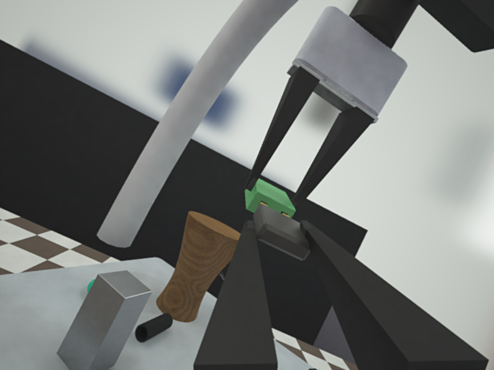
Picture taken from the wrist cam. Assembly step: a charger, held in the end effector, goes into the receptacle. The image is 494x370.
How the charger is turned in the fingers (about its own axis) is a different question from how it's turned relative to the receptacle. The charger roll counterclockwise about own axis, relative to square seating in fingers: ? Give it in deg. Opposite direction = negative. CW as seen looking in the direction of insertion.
-28
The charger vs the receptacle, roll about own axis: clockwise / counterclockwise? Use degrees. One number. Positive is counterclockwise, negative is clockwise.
0
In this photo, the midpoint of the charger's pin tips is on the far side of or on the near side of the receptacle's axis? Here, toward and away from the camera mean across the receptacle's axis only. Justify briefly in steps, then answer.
Tip at [273, 210], receptacle at [273, 209]
Gap along the axis ≈ 8.7 mm
Pushed straight in, it lands at [272, 206]
Its miss has a component of 3.1 px to the near side
Scale that way ≈ 1.01 px/mm
Offset = 3.1 / 1.01 = 3.1 mm
Answer: Near side
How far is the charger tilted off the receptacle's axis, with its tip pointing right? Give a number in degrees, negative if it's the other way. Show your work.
Tip at [273, 210]
50 mm back along its center line: [283, 237]
If it were straight, that would be at [283, 237]
The difference has a component of 0.3 px left
At about 1.45 px/mm, that's 0.3 / 1.45 = 0.2 mm
Its back end leans asin(0.2 / 50) = 0° that way
Answer: 0
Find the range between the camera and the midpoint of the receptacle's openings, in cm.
23.2 cm
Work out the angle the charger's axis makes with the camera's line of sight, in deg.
23°
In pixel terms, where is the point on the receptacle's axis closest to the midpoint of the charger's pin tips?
[274, 213]
